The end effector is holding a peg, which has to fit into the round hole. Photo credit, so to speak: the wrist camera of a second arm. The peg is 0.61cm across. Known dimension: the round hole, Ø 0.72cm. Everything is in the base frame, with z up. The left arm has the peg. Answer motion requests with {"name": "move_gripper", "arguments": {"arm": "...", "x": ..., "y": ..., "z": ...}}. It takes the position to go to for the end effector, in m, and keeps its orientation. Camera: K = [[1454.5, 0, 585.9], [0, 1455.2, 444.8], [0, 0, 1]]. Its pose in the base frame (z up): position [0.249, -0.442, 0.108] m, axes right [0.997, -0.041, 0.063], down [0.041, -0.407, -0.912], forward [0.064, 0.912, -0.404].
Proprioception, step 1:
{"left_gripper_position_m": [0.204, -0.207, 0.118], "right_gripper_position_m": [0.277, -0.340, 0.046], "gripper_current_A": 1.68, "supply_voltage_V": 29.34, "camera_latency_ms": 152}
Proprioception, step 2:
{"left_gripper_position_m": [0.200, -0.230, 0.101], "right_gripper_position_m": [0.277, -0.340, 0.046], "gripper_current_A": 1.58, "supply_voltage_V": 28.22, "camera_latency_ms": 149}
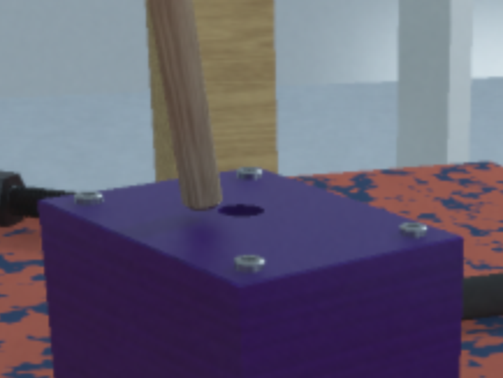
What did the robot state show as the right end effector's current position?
[0.277, -0.340, 0.046]
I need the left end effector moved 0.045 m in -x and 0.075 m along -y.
{"name": "move_gripper", "arguments": {"arm": "left", "x": 0.155, "y": -0.305, "z": 0.101}}
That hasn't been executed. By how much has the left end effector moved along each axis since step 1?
[-0.004, -0.023, -0.017]
